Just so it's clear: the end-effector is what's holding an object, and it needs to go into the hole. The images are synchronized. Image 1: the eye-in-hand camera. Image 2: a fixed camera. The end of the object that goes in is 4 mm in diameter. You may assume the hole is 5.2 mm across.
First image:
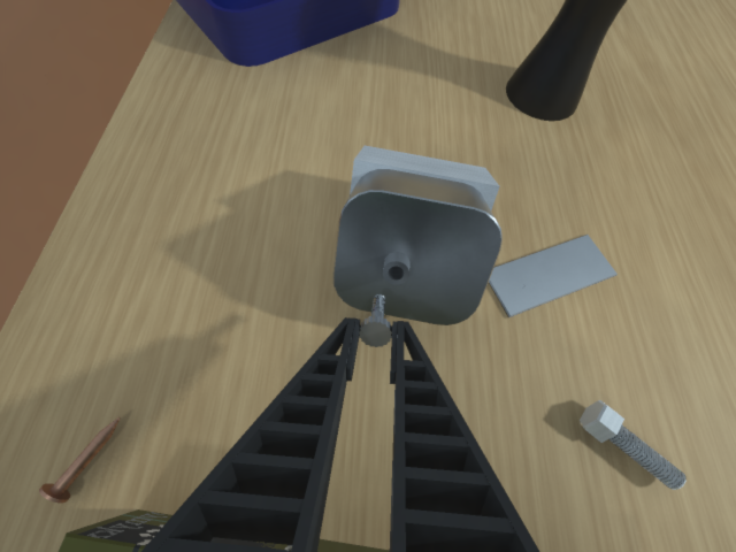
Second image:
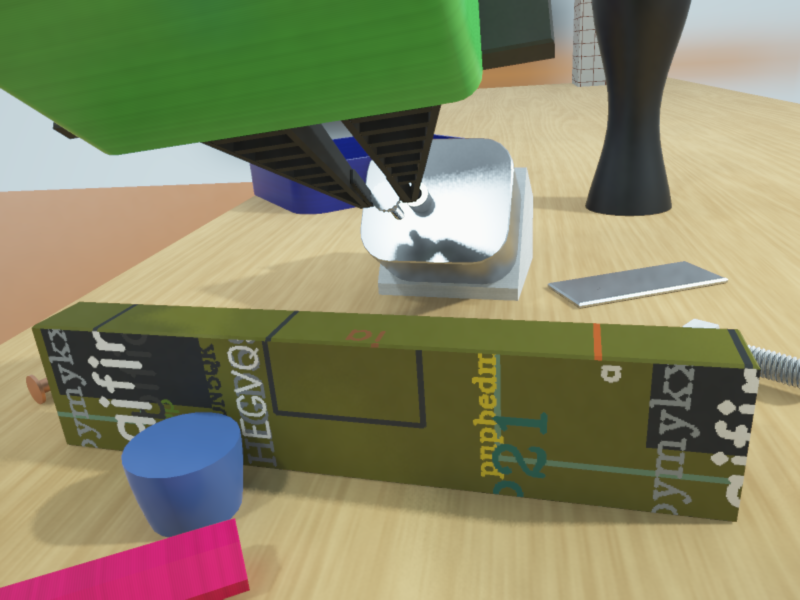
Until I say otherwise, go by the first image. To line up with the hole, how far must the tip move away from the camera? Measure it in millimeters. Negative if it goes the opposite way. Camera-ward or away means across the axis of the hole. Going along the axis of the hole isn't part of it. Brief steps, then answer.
The first image: tip at (379, 299), hole at (396, 273)
The second image: tip at (399, 215), hole at (415, 193)
Let g be the gap along the axis, d the offset away from the first image's camera, and s the offset to the right in the first image
s ≈ -4.3 mm
In the first image it looks 9.2 mm out along the axis: 0.49 g + 0.87 d + 0.03 s = 9.2
In the second image it looks -2.9 mm out along the axis: 0.45 g - 0.74 d - 0.5 s = -2.9
Solving: g = 3.3 mm, d = 8.8 mm
Final answer: -8.8
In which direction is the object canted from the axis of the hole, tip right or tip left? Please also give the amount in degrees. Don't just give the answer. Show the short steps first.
Tip at (379, 299)
10 mm back along its center line: (377, 317)
If it were straight, that would be at (376, 317)
The difference has a component of 0.9 px right
At about 3.25 px/mm, that's 0.9 / 3.25 = 0.3 mm
Its back end leans asin(0.3 / 10) = 2° that way, so its tip points left
Final answer: 2 degrees left
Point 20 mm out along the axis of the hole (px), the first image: (392, 308)
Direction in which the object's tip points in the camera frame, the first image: [0.08, -0.50, 0.86]
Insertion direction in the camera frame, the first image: [0.11, -0.50, 0.86]
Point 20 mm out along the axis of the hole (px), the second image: (399, 170)
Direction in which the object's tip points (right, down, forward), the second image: [0.25, 0.21, 0.94]
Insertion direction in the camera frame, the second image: [0.28, 0.21, 0.94]
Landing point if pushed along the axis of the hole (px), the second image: (402, 218)
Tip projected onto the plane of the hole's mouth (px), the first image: (380, 293)
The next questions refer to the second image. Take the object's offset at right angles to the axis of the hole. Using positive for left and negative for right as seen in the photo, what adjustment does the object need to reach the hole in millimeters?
-4.7 mm
